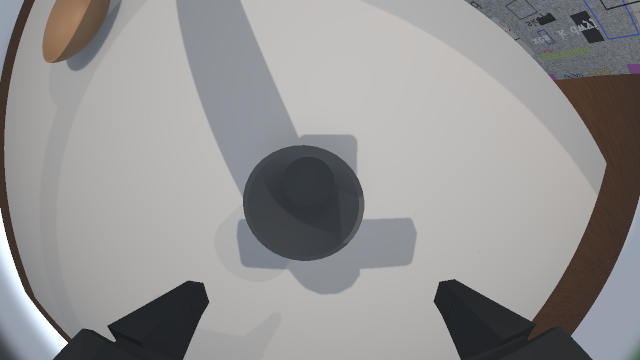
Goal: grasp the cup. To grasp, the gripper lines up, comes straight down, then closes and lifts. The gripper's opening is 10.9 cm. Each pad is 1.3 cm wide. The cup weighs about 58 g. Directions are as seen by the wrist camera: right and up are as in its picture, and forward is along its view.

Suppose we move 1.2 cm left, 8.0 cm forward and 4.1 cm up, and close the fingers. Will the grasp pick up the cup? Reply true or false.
true
